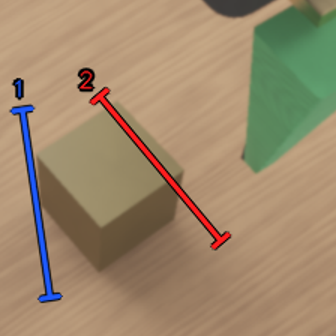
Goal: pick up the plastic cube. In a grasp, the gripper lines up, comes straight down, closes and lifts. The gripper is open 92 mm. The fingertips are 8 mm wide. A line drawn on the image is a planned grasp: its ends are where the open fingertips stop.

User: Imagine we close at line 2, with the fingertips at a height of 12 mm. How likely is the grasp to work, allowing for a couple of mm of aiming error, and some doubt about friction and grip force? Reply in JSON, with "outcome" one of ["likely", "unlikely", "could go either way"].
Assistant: {"outcome": "unlikely"}
